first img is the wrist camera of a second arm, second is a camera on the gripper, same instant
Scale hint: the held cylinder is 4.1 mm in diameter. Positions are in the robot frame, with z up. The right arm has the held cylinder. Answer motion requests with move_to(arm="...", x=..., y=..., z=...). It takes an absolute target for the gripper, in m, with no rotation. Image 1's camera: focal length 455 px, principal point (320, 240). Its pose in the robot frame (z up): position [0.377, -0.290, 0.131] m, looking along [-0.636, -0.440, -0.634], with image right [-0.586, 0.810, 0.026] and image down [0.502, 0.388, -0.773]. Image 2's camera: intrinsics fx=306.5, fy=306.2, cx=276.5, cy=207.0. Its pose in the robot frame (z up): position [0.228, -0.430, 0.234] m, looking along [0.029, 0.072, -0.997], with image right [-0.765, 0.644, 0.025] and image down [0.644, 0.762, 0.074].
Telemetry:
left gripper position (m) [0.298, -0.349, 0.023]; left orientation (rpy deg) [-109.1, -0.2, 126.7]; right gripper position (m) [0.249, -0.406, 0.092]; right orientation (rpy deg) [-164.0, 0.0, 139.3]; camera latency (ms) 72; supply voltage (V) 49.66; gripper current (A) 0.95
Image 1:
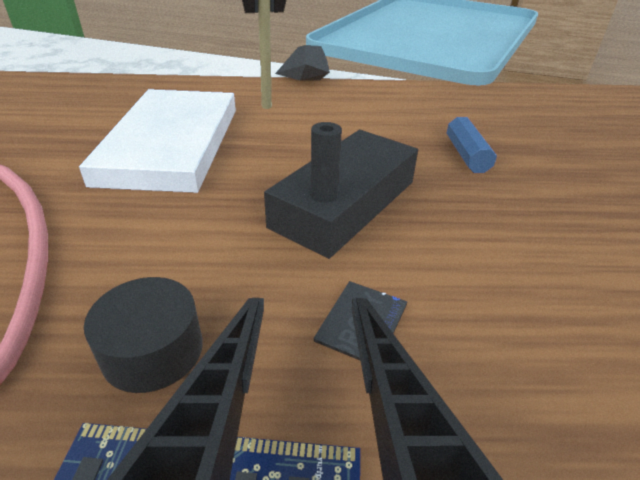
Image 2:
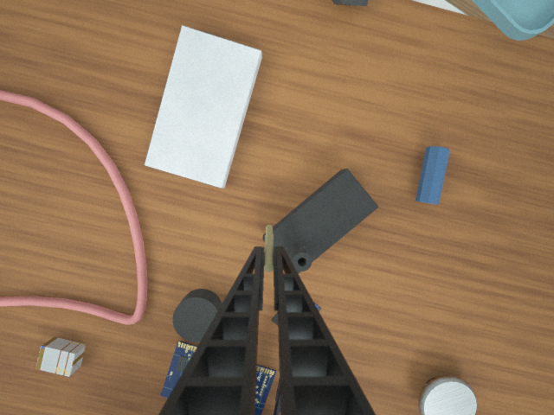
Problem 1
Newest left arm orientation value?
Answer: [-109.1, -0.2, 126.7]
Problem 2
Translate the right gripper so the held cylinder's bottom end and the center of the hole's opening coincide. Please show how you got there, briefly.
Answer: Now at [0.249, -0.406, 0.092]
Move by [-0.001, 0.029, -0.002]
x: 0.249 - 0.001 = 0.248
y: -0.406 + 0.029 = -0.377
z: 0.092 - 0.002 = 0.090
Answer: move_to(arm="right", x=0.248, y=-0.377, z=0.090)
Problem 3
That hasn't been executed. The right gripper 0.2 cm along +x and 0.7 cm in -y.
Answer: move_to(arm="right", x=0.251, y=-0.413, z=0.092)
